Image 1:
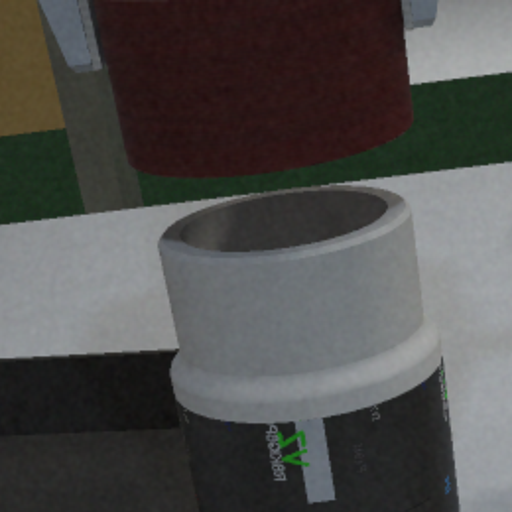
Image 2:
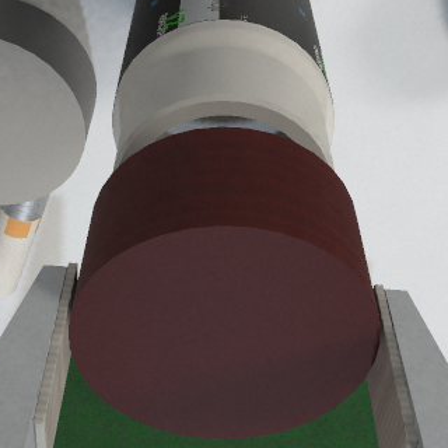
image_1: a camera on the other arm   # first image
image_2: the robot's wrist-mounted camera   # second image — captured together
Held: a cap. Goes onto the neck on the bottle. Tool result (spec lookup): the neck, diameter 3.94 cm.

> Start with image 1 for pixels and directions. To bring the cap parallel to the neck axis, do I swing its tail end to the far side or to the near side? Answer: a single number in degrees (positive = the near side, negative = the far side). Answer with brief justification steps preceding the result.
If it were straight, the cap would be seen about 79° from end-on
It's seen about 78° from end-on
Its tail end leans 79 - 78 = 1° to the near side, so its leading end points to the far side
=> -1
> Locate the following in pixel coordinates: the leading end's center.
(270, 138)
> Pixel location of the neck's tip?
(283, 219)
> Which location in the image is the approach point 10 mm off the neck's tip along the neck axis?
(272, 152)
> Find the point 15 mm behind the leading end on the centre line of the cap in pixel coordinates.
(253, 30)
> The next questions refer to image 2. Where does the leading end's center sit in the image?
(224, 237)
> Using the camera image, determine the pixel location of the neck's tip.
(223, 193)
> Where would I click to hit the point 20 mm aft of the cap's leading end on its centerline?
(224, 330)
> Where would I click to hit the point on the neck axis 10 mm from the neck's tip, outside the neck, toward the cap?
(223, 230)
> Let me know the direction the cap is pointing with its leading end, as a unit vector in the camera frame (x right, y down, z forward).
[0.00, -0.59, 0.81]
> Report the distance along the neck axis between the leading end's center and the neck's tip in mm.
11.9 mm
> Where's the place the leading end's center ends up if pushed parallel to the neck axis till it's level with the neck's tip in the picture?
(223, 193)
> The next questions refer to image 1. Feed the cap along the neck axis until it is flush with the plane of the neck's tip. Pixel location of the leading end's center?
(283, 219)
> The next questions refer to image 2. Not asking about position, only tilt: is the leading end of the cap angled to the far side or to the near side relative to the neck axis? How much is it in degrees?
0°
